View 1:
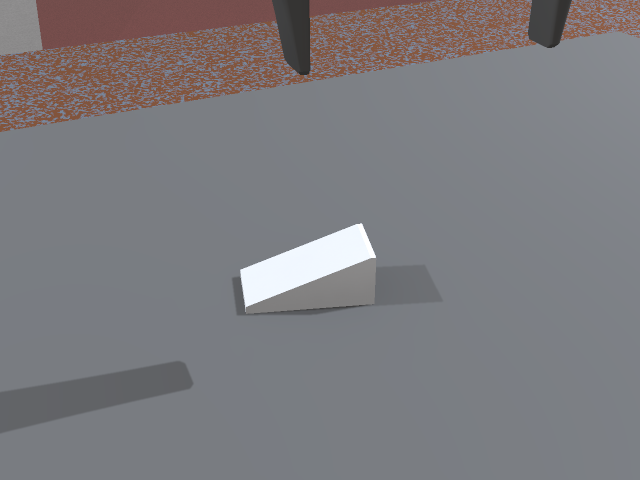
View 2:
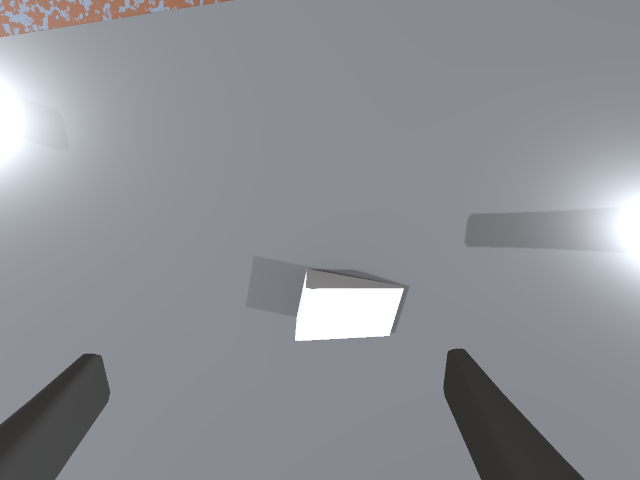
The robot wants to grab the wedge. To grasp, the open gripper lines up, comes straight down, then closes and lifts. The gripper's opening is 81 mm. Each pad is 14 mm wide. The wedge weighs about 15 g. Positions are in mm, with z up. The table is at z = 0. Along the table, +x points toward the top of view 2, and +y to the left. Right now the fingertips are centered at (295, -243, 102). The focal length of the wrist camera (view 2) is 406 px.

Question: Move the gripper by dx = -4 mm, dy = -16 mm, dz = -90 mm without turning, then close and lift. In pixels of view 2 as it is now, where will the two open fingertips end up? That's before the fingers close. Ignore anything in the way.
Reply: (240, 249) and (420, 247)

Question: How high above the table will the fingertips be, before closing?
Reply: 12 mm

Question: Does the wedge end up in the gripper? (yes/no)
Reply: no
